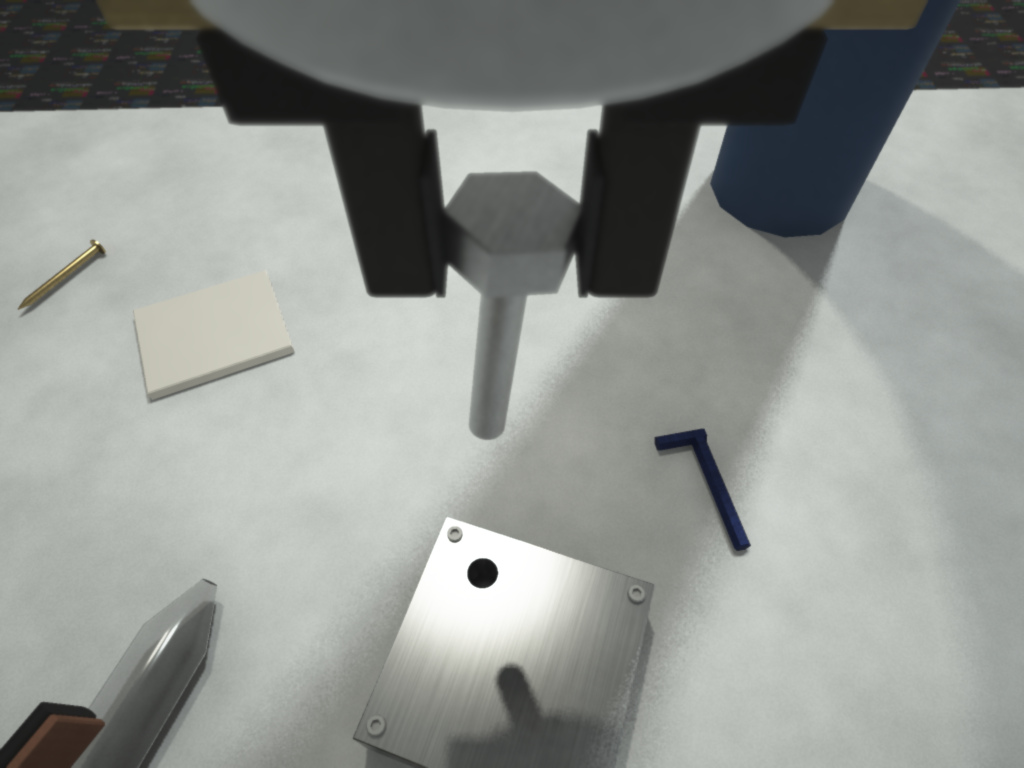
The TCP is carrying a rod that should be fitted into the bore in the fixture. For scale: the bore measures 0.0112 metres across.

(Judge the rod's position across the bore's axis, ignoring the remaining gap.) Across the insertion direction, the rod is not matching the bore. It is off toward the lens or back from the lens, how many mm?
Back from the lens, 4.6 mm.
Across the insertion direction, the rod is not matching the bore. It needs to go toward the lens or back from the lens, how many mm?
Toward the lens, 4.6 mm.
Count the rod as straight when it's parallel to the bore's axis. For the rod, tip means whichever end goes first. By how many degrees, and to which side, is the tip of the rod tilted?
6.3° to the left
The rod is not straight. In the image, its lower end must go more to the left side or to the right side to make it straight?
right
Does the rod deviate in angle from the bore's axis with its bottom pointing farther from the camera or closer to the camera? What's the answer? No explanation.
closer
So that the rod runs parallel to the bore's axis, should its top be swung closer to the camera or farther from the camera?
closer
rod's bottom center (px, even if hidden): (486, 426)
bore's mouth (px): (482, 573)
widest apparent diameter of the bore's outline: 33 px
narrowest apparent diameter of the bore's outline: 31 px
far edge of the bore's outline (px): (481, 557)
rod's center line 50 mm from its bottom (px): (507, 268)
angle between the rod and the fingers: 6.9°
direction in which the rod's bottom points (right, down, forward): [-0.10, 0.62, 0.78]
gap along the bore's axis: 89.0 mm
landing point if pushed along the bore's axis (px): (494, 558)
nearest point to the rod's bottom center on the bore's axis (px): (468, 444)
